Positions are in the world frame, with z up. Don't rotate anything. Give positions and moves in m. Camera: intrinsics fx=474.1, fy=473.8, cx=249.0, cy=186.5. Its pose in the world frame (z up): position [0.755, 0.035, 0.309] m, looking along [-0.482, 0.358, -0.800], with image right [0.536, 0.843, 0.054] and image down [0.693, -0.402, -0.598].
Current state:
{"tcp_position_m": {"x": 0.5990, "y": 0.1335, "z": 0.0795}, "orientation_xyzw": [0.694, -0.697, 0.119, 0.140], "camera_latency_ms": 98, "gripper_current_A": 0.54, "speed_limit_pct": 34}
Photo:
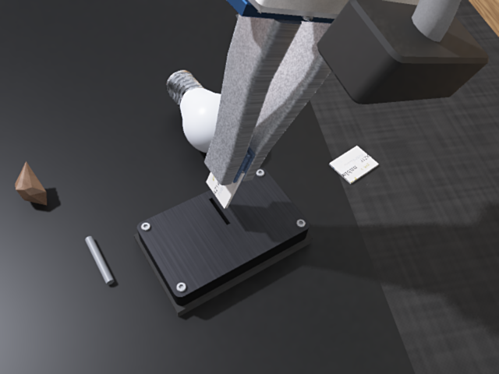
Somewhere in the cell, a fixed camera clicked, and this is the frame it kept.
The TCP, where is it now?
{"x": 0.5990, "y": 0.1335, "z": 0.0795}
